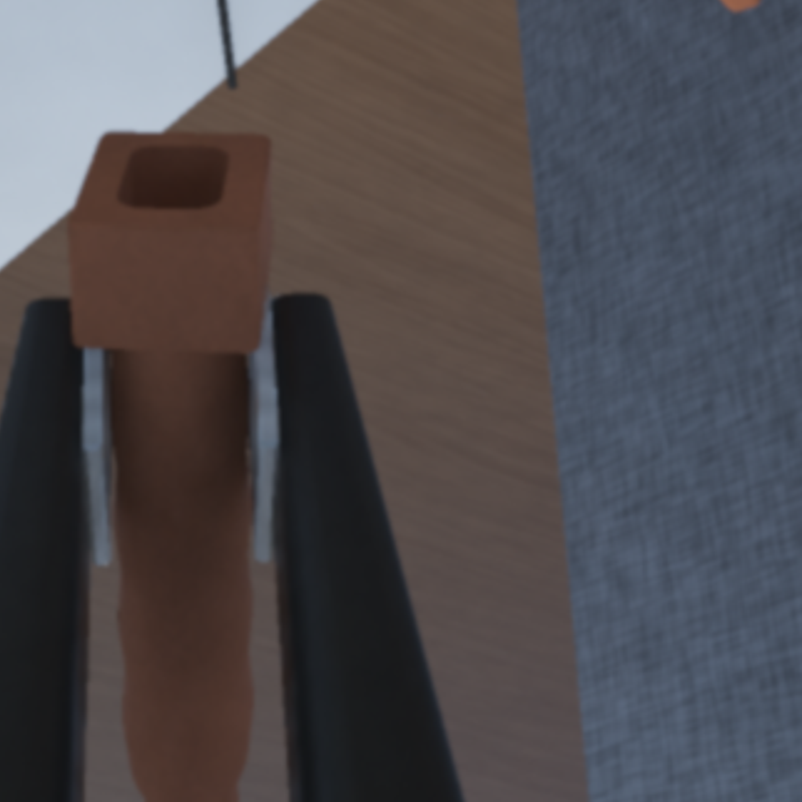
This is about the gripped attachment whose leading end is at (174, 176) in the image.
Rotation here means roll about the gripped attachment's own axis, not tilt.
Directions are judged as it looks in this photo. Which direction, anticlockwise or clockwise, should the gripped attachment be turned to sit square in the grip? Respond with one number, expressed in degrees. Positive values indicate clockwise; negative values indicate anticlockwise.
-7
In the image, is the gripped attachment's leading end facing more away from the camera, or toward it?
toward
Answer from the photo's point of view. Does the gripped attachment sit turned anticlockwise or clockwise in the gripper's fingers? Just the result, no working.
clockwise
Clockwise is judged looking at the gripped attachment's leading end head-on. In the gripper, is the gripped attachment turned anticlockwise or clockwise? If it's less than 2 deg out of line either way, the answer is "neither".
clockwise
